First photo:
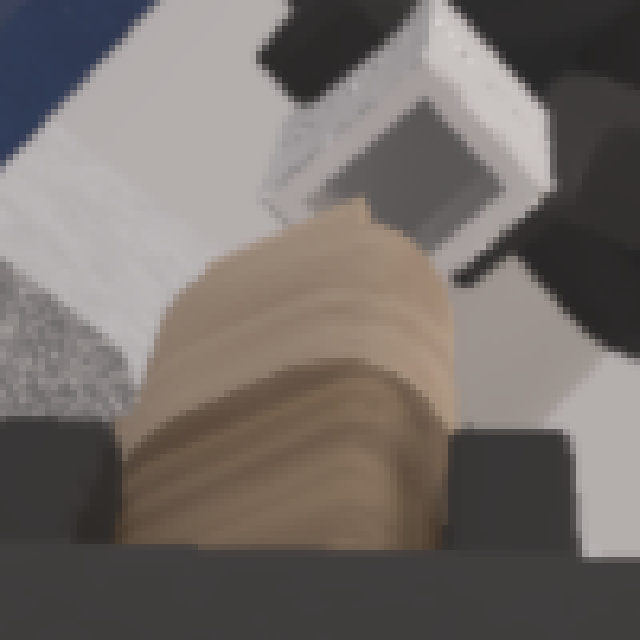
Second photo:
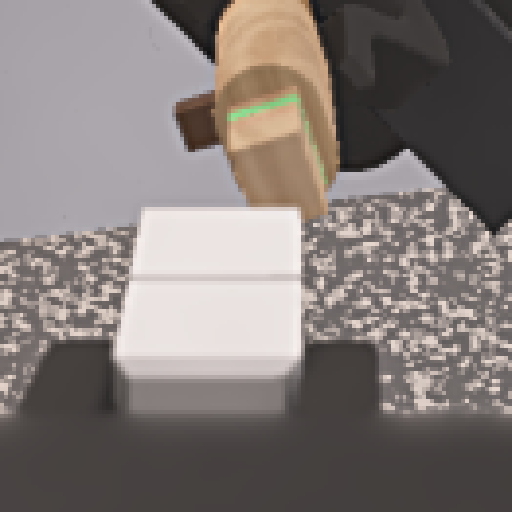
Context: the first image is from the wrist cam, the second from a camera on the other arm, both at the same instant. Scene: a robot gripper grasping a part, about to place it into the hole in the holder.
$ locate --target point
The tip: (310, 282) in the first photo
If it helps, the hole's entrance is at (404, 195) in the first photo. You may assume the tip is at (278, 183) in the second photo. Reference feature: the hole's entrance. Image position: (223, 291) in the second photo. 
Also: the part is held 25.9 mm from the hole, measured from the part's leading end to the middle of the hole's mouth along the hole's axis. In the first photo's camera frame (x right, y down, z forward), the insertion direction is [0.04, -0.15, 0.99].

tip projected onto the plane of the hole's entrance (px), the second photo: (275, 316)
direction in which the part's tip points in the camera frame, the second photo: [0.04, 0.35, -0.93]

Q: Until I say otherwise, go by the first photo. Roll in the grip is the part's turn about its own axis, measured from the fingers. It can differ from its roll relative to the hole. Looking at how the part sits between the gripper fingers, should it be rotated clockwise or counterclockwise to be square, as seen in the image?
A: Clockwise

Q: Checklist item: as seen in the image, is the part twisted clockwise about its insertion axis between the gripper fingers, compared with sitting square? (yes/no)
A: No
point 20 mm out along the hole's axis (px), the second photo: (232, 186)
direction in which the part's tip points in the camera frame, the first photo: [0.01, -0.16, 0.99]

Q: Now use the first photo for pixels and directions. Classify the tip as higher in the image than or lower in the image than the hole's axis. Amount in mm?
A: higher, 1.5 mm

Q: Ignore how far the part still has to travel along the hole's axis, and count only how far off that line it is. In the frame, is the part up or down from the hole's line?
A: It's up from the line in the frame.
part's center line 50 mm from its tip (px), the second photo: (272, 7)
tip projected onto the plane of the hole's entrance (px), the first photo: (336, 171)

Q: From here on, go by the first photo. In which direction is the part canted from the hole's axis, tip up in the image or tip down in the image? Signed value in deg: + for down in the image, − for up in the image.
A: -0.7

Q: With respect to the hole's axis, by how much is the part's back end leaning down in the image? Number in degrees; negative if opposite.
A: 0.7

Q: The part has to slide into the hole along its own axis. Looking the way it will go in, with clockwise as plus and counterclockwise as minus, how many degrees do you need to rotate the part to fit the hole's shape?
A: -17.5°

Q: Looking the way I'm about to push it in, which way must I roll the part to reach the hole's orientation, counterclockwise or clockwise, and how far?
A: Counterclockwise, 17.5°.
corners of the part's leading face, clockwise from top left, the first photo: (212, 261), (359, 197), (408, 303), (262, 366)

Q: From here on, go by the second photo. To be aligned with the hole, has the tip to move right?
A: no

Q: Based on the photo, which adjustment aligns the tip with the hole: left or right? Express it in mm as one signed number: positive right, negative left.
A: -4.1

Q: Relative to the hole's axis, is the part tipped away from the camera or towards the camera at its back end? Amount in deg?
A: towards, 0.6°
